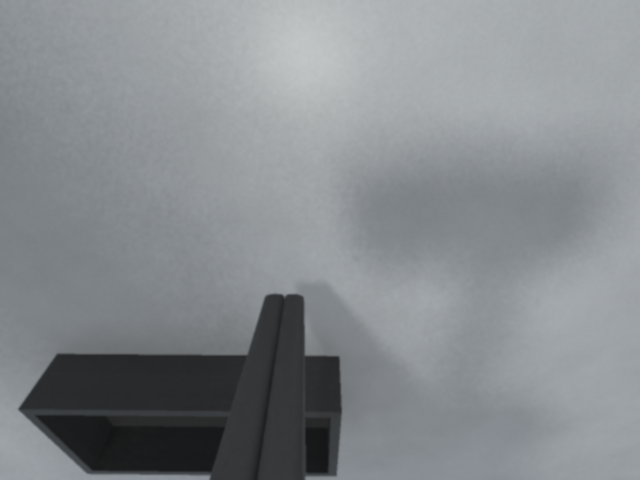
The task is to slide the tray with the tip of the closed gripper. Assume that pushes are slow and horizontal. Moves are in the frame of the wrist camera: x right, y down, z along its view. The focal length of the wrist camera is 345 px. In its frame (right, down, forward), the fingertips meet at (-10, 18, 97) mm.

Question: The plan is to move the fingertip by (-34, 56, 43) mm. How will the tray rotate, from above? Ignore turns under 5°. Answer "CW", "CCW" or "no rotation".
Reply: no rotation

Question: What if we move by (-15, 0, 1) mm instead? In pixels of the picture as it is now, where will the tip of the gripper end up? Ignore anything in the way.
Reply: (232, 302)

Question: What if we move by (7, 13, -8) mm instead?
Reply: (310, 360)
